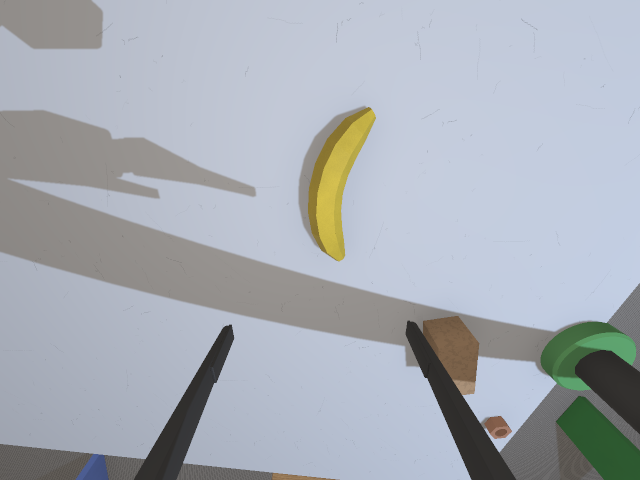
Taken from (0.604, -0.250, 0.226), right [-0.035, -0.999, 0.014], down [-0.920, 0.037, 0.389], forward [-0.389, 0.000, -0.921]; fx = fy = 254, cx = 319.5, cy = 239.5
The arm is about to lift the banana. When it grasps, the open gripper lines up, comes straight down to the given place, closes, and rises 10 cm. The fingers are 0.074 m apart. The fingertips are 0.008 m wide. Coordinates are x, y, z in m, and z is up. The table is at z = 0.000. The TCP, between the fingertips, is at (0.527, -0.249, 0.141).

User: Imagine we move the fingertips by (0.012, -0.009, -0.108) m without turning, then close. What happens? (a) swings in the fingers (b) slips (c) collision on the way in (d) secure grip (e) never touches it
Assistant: e

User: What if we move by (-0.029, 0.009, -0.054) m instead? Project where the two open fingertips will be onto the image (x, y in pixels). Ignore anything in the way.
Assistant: (250, 308) and (361, 305)

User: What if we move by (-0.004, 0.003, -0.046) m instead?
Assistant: (252, 281) and (375, 278)

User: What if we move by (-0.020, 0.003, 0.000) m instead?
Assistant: (234, 366) and (395, 362)

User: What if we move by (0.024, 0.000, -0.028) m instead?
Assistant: (242, 251) and (392, 248)

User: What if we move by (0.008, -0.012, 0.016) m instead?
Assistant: (251, 343) and (456, 339)

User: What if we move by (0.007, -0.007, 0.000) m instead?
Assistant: (247, 317) and (424, 313)

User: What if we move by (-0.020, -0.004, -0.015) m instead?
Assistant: (257, 340) and (400, 336)
